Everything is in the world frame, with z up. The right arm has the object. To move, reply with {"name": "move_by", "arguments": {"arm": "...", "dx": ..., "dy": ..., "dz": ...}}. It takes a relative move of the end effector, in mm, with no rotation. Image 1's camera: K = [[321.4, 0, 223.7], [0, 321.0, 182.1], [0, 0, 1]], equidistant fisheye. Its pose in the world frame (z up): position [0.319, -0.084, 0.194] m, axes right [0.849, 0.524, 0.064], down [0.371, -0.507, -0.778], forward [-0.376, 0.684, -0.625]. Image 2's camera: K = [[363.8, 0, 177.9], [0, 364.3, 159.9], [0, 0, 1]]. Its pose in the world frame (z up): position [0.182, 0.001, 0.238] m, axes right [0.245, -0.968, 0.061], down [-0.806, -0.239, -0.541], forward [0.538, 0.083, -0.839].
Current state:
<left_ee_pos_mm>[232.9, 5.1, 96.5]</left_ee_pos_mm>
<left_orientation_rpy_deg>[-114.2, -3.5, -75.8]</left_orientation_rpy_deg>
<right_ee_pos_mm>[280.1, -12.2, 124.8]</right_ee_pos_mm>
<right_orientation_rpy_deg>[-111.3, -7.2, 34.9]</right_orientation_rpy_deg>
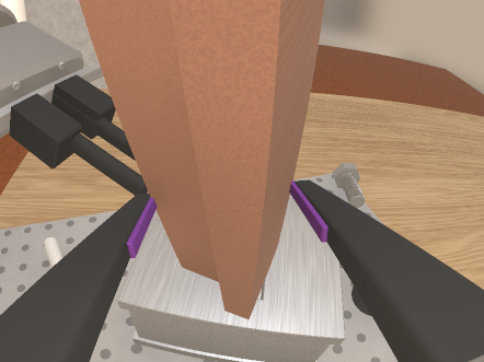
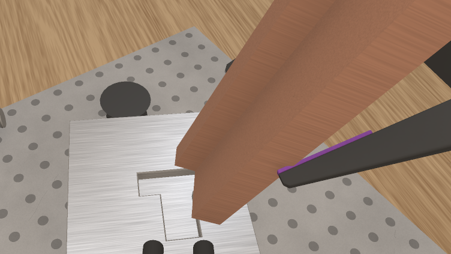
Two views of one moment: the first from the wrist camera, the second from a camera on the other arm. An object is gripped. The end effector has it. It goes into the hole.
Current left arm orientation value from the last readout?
[-114.2, -3.5, -75.8]
